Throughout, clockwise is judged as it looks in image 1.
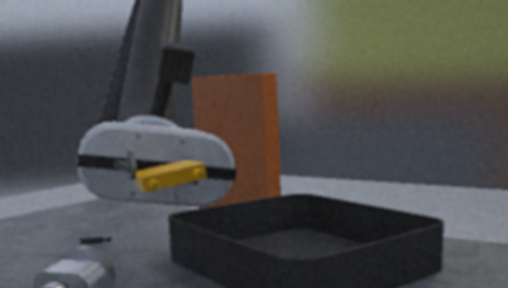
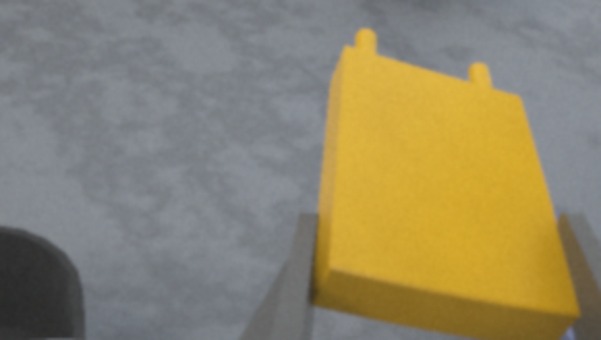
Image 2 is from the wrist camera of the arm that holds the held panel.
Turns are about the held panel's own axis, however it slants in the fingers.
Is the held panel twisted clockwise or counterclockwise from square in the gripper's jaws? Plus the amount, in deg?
Counterclockwise, 18.1 degrees
